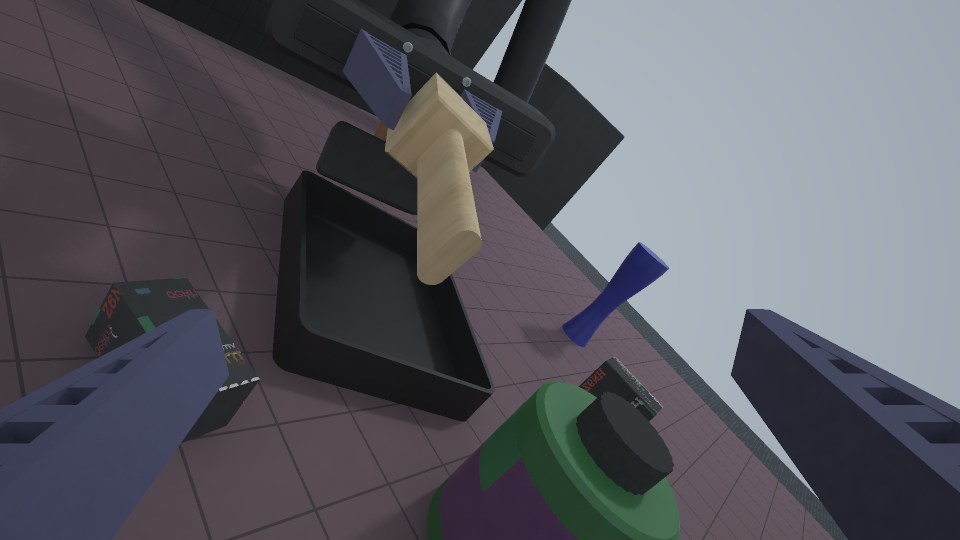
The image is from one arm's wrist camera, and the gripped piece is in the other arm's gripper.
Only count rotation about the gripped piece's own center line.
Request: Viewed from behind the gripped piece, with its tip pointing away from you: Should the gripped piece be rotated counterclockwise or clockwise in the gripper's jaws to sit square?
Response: Clockwise
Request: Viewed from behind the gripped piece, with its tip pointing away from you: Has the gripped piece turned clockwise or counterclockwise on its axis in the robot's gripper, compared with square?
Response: Counterclockwise
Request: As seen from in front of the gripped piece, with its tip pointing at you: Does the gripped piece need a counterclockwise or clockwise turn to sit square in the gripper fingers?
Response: Counterclockwise
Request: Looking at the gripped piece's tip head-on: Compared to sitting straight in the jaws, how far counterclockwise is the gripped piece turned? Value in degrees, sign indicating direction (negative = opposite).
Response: -15
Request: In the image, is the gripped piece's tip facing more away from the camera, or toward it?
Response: Toward
